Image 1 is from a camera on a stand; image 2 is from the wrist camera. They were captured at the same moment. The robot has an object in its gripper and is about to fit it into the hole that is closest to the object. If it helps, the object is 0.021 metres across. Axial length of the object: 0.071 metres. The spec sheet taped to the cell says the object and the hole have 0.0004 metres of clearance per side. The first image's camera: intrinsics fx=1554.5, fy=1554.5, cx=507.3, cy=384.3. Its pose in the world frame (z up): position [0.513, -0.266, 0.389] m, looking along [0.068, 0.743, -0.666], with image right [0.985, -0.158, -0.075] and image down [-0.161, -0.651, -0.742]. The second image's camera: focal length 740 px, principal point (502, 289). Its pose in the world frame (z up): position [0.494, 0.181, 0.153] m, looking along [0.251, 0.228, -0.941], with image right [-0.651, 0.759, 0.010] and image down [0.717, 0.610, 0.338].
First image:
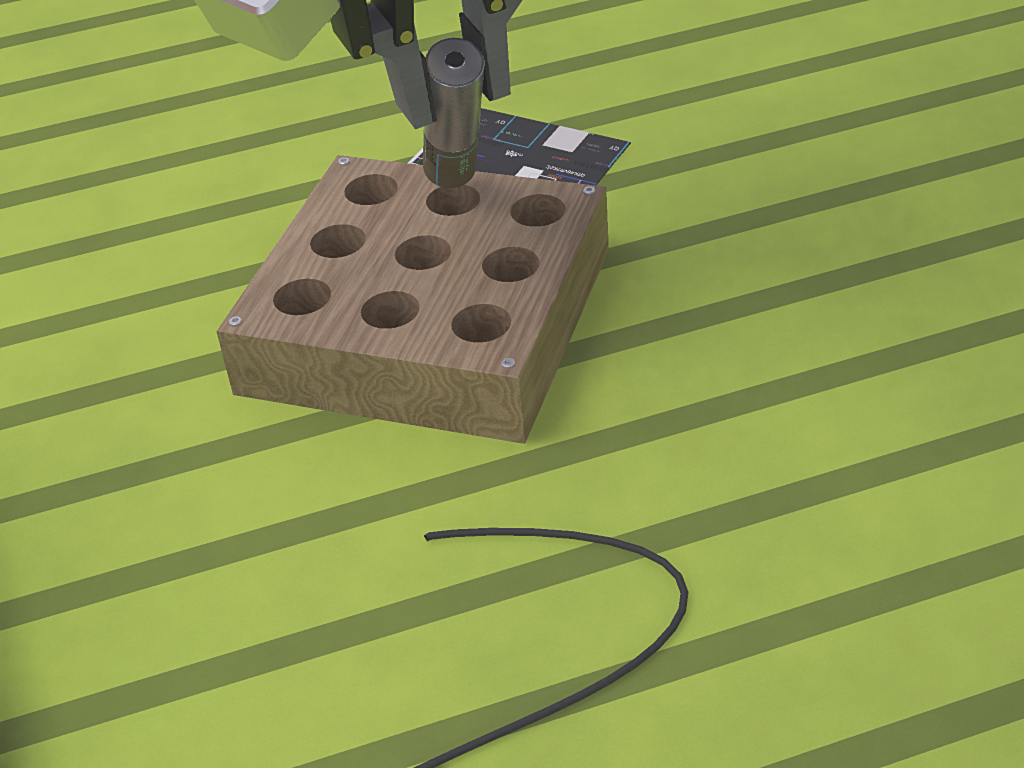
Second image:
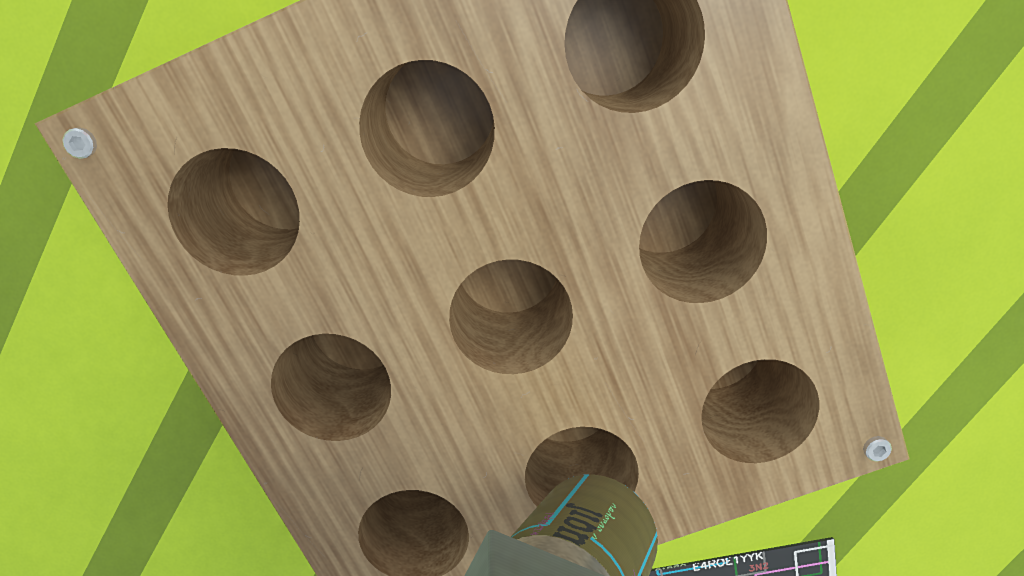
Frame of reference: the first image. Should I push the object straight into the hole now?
Not yet. Swing the object's rear end 5° left and 25° farther from the camera, pivoting on its tip. Move the object 1.6 mm closer to the camera. Then slide it straight in.
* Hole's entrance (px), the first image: (453, 199)
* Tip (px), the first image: (449, 165)
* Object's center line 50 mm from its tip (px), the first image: (453, 93)
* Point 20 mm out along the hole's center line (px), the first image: (448, 157)
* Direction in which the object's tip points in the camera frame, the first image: [-0.06, 0.39, 0.92]
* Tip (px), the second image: (596, 533)
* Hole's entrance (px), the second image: (581, 476)
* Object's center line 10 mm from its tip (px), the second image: (581, 557)
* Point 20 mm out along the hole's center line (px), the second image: (595, 546)
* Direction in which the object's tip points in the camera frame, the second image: [0.36, -0.08, 0.93]
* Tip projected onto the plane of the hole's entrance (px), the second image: (586, 482)
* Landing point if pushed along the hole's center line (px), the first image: (453, 197)
